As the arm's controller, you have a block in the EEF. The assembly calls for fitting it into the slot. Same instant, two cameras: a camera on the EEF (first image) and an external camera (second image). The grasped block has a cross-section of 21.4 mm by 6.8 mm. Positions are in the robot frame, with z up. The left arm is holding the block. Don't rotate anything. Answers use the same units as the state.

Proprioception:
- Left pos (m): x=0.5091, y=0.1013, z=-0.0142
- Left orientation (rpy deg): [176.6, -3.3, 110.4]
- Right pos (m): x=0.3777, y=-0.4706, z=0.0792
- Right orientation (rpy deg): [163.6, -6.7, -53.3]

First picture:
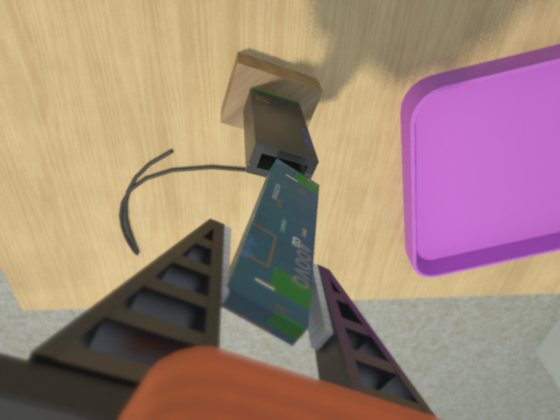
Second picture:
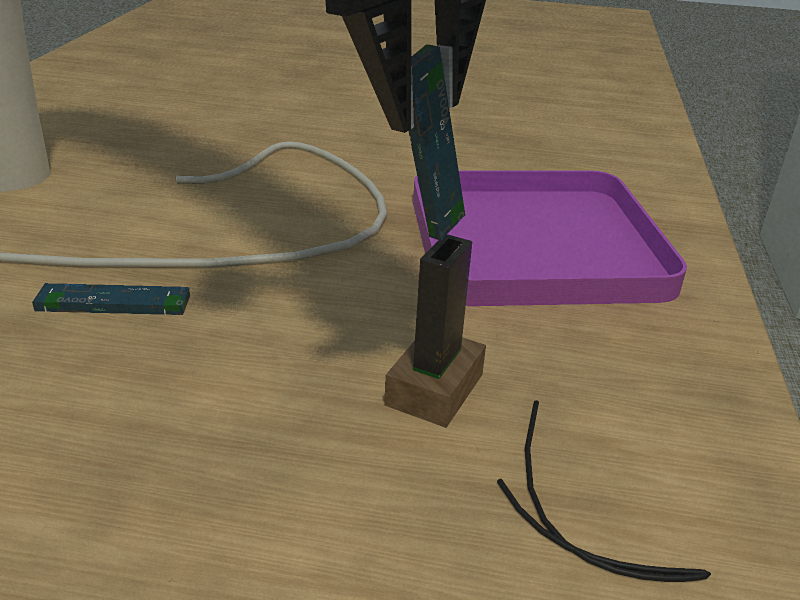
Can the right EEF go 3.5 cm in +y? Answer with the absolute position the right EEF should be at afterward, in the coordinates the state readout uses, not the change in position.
x=0.3777, y=-0.4356, z=0.0792
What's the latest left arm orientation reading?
[176.6, -3.3, 110.4]
